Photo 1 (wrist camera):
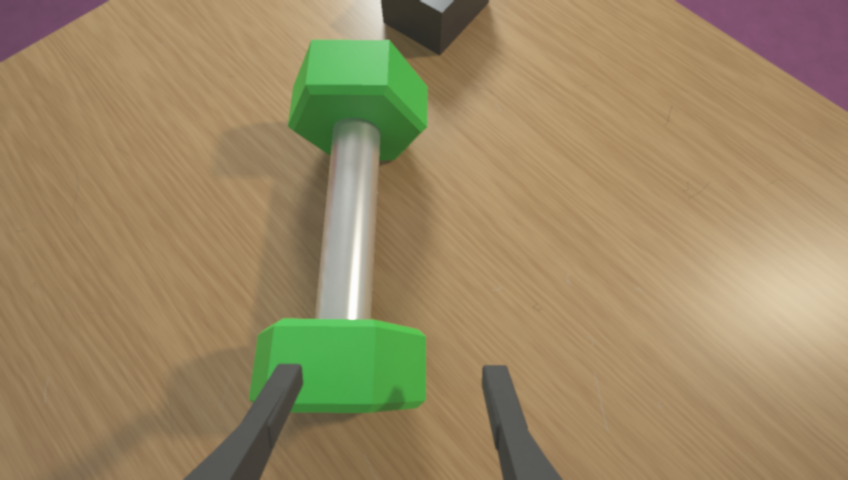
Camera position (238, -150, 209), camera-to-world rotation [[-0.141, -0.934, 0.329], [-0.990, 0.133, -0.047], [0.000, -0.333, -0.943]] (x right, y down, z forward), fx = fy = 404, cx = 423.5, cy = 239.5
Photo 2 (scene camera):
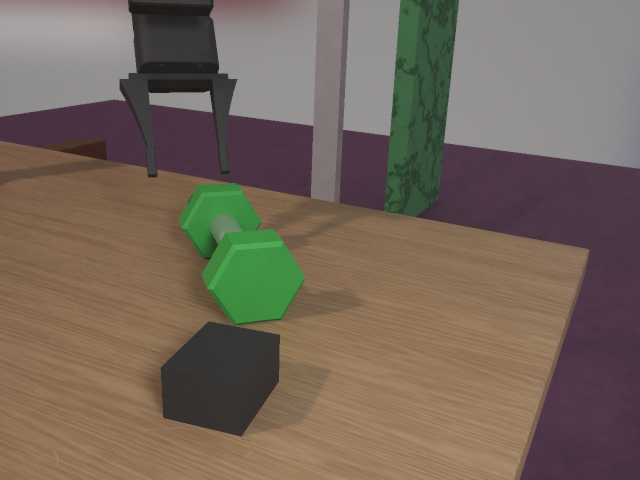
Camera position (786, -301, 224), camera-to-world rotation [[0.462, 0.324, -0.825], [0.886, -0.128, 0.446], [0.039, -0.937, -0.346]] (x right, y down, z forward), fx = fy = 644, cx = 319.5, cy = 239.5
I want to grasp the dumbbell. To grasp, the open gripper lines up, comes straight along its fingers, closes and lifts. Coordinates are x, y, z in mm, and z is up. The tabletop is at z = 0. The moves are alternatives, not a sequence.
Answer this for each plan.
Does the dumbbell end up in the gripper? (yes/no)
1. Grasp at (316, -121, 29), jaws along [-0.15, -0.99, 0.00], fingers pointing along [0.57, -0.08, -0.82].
yes
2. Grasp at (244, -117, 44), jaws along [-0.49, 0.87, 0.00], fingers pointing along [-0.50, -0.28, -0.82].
no
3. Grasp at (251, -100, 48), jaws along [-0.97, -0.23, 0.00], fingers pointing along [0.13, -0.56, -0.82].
no
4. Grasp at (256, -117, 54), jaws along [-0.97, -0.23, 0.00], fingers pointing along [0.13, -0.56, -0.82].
no
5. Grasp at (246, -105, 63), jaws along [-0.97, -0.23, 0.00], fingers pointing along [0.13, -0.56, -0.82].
no
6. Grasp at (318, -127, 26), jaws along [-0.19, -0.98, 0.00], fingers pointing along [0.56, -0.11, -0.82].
yes
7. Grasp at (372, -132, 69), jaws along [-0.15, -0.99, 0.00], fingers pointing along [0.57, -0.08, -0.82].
no
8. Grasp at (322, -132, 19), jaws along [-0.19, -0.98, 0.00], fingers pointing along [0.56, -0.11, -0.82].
yes
